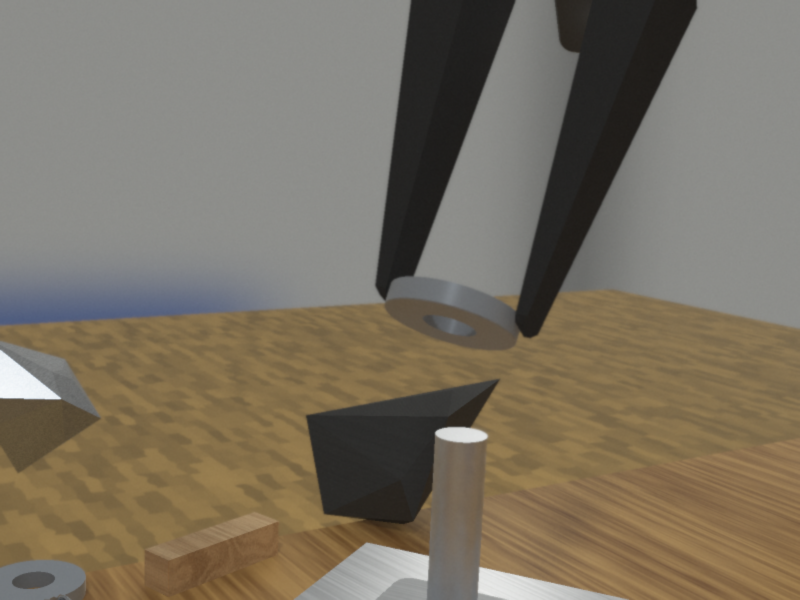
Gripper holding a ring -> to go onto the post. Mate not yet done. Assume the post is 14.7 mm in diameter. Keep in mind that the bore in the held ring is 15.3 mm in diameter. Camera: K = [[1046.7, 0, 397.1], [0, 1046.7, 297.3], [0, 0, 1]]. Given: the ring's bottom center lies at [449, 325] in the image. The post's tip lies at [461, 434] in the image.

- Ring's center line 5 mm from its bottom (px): [454, 308]
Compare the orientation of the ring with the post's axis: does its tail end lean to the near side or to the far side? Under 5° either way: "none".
Far side
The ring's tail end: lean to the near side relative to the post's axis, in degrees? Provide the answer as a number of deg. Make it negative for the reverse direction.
-26
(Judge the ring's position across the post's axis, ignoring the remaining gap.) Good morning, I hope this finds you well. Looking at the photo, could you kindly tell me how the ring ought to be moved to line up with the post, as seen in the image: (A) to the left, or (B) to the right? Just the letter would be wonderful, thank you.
B
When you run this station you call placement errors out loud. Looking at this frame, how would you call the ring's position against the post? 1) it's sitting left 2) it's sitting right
1
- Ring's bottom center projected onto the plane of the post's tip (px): [443, 438]
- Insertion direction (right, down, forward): [-0.04, 0.99, 0.16]
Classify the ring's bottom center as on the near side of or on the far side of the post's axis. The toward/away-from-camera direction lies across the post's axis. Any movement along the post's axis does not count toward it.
Near side
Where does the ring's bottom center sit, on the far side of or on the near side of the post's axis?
Near side
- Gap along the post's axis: 32 mm
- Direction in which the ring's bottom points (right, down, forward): [-0.29, 0.92, -0.27]
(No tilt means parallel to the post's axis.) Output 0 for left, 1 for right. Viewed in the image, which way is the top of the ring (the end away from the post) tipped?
1
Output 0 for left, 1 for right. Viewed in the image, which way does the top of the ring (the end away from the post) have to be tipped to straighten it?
0
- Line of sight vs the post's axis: 74°
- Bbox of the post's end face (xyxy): [435, 427, 487, 442]
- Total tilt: 29°
